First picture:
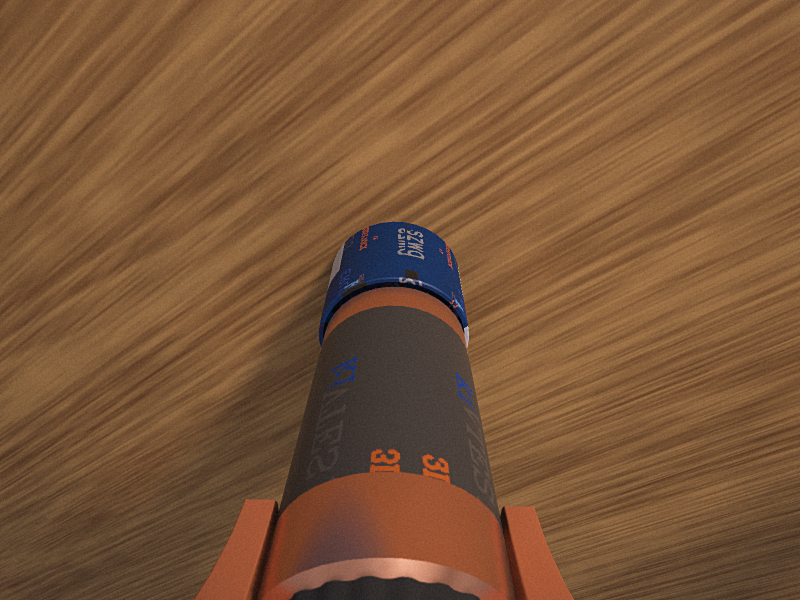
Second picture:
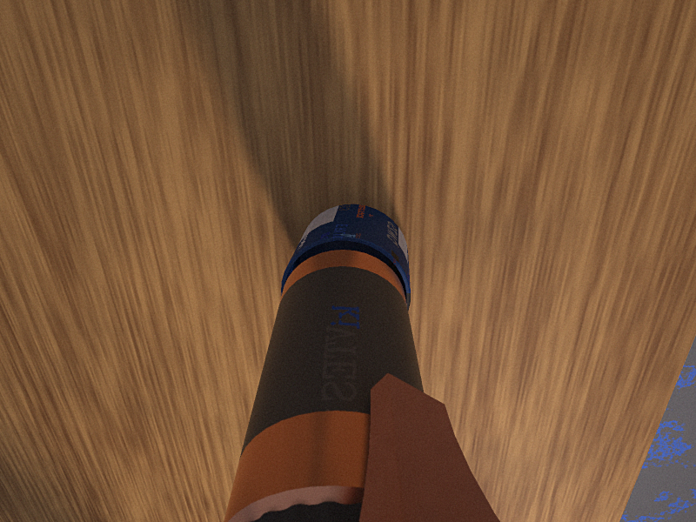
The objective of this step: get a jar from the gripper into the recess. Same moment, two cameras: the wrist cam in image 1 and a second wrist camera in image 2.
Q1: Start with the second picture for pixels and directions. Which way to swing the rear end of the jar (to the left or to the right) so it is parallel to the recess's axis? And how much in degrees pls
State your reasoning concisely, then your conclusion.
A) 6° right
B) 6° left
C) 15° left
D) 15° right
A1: Leading end at (343, 300)
50 mm back along its center line: (340, 406)
If it were straight, that would be at (323, 397)
The difference has a component of 18.9 px to the right
At about 3.67 px/mm, that's 18.9 / 3.67 = 5.1 mm
Its rear end leans asin(5.1 / 50) = 6° that way, so its leading end points to the left
=> B
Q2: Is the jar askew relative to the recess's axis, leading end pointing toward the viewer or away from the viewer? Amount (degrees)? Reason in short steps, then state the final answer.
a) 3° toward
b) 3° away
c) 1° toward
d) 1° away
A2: If it were straight, the jar would be seen about 32° from end-on
It's seen about 35° from end-on
Its rear end leans 35 - 32 = 3° away from the viewer, so its leading end points toward the viewer
=> a
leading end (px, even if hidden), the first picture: (394, 345)
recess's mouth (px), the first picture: (393, 340)
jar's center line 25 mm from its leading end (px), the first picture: (393, 396)
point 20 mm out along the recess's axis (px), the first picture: (392, 384)
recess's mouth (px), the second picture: (344, 297)
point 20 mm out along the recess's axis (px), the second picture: (338, 327)
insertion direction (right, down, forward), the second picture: [0.10, -0.44, 0.89]
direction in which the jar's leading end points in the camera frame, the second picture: [0.01, -0.49, 0.87]
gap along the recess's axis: 2.5 mm
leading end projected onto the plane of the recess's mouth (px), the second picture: (344, 297)
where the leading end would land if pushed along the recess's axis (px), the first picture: (394, 340)
